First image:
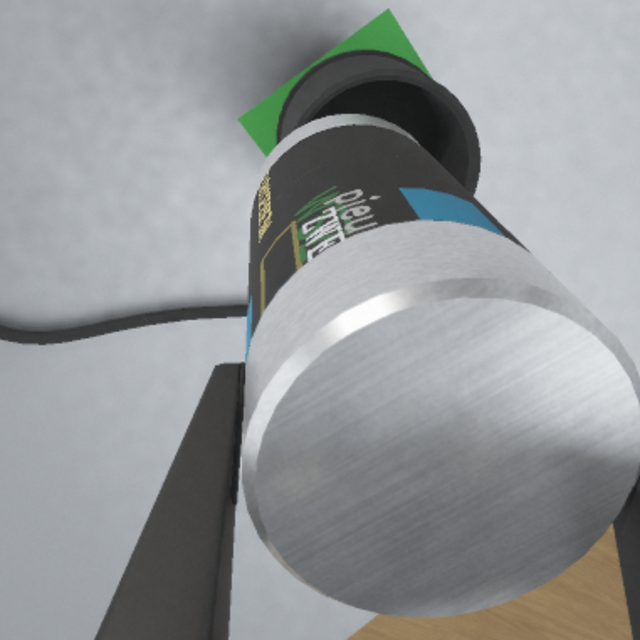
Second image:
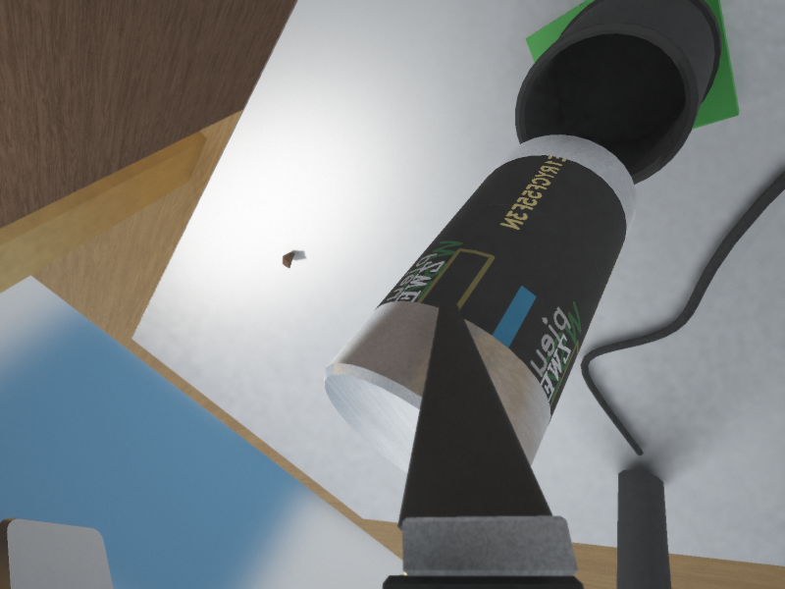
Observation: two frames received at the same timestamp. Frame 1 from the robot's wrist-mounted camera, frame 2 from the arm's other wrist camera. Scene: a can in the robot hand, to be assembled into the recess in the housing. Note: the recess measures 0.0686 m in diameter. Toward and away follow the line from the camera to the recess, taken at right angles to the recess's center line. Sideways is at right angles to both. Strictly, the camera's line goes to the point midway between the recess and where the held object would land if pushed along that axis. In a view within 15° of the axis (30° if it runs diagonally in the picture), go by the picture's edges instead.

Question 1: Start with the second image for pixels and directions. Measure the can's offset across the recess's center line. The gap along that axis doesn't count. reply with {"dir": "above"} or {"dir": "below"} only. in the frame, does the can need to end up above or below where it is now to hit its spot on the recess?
{"dir": "above"}
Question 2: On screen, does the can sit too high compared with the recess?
No
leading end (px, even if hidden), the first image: (346, 207)
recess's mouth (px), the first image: (383, 170)
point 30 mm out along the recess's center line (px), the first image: (398, 192)
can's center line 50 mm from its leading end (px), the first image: (369, 266)
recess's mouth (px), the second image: (594, 119)
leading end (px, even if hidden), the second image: (557, 200)
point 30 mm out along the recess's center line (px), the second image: (574, 149)
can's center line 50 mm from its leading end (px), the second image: (515, 269)
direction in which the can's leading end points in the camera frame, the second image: [0.55, -0.66, 0.51]
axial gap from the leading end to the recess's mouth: 41 mm
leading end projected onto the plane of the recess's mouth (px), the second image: (584, 157)
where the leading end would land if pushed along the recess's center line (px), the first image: (334, 175)
